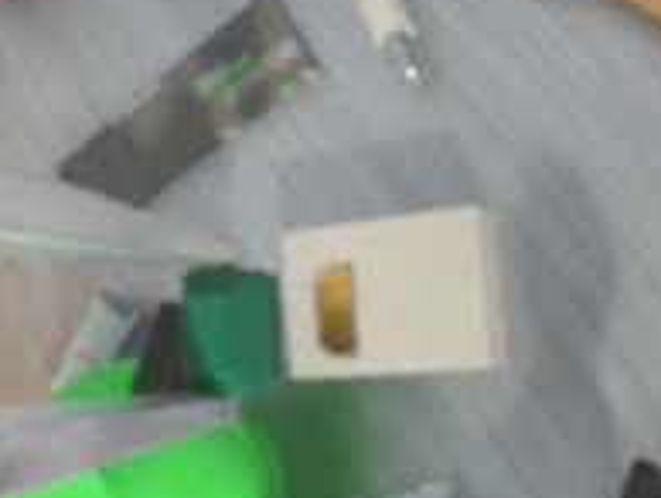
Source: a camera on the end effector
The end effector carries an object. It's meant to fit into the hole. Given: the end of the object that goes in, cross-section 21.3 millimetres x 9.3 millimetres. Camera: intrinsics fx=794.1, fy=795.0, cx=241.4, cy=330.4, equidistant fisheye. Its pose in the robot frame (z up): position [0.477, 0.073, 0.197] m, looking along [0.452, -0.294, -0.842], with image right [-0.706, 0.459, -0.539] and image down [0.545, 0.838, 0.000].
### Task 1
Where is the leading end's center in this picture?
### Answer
(260, 325)

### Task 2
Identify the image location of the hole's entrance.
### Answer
(335, 311)

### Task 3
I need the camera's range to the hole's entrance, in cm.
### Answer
20.0 cm

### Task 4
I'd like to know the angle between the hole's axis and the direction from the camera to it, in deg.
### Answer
26 degrees

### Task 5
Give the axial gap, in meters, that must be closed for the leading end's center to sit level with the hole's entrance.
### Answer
0.035 m

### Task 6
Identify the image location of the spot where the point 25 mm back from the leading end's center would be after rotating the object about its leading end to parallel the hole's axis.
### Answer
(191, 325)

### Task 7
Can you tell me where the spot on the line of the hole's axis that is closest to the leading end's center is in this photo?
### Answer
(263, 307)

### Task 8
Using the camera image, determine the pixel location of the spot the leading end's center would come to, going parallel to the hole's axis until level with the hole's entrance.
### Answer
(332, 326)

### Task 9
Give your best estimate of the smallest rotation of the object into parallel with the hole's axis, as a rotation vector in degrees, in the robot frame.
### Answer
[8, 6, 0]

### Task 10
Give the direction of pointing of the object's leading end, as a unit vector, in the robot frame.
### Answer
[0.11, -0.14, -0.98]

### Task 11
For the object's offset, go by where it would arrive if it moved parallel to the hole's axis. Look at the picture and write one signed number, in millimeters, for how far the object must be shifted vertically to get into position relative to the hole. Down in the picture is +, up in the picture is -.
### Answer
-4 mm

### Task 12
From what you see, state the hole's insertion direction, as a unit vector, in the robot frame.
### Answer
[0.00, 0.00, -1.00]

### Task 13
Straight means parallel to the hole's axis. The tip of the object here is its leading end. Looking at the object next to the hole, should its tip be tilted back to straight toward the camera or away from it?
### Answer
Its tip should be tilted back toward the camera.

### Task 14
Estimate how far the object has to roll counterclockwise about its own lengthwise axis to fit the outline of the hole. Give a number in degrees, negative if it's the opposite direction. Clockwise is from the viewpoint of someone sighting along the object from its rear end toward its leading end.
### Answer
4

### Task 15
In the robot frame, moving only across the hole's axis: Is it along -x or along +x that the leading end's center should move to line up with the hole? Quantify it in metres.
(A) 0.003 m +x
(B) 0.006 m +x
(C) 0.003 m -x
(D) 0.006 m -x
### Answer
C
